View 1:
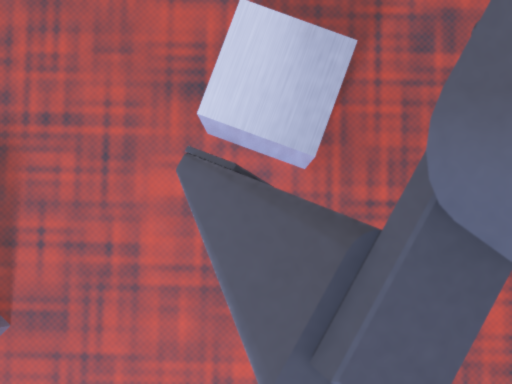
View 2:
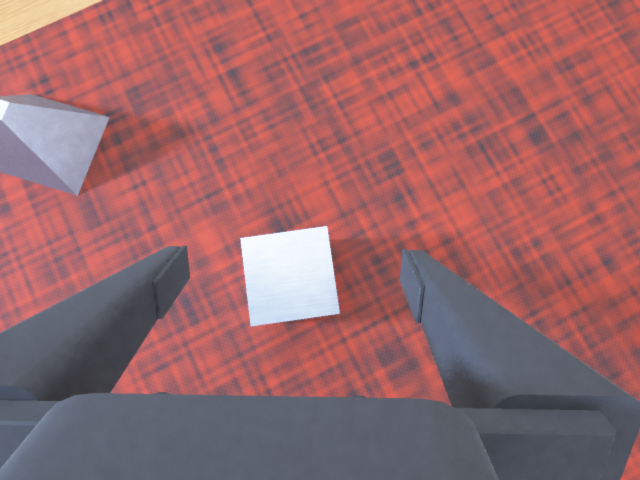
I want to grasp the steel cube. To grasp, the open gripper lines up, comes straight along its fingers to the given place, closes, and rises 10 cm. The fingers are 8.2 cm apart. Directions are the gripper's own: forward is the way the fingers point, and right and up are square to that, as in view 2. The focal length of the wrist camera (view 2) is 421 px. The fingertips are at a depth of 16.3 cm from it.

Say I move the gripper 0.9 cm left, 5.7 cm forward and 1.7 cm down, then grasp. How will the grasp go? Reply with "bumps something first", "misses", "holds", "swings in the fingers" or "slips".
holds

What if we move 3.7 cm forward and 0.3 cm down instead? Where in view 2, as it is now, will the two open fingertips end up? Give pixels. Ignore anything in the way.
(213, 235) and (386, 237)

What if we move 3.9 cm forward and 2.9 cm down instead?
(218, 282) and (382, 284)

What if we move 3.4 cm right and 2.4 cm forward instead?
(282, 240) and (468, 243)

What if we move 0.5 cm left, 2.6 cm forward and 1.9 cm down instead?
(200, 276) and (377, 279)

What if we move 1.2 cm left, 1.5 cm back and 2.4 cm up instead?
(132, 214) and (379, 218)

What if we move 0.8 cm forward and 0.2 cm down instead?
(195, 259) and (397, 262)

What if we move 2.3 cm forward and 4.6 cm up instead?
(194, 132) and (400, 136)

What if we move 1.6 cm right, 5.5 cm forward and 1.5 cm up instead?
(251, 188) and (416, 191)
